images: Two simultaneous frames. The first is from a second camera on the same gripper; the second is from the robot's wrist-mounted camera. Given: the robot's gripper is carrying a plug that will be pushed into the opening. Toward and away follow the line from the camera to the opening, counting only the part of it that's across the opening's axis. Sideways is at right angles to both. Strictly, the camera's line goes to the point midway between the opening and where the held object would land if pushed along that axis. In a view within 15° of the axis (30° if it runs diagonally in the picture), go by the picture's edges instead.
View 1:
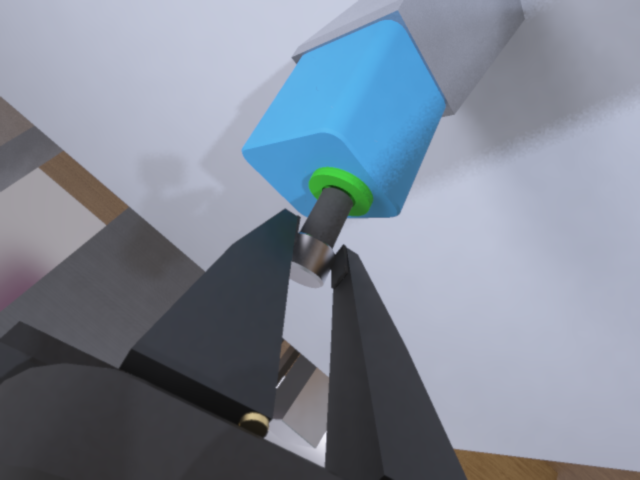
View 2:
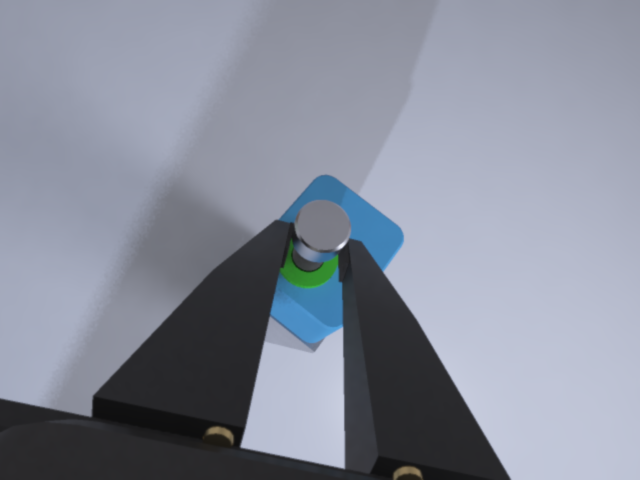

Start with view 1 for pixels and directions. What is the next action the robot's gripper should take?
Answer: It's lined up and straight, so slide it straight in.
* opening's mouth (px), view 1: [338, 196]
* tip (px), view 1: [337, 198]
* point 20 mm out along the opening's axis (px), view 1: [320, 232]
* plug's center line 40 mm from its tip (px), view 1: [298, 273]
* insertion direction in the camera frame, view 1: [0.42, -0.83, 0.38]
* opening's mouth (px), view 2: [308, 255]
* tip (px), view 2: [308, 255]
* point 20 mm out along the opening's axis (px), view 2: [314, 242]
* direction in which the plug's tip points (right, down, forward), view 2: [-0.17, 0.32, 0.93]
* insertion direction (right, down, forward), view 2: [-0.17, 0.32, 0.93]
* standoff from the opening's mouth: 1.1 mm
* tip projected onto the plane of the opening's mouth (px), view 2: [308, 255]
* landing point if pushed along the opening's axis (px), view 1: [338, 196]
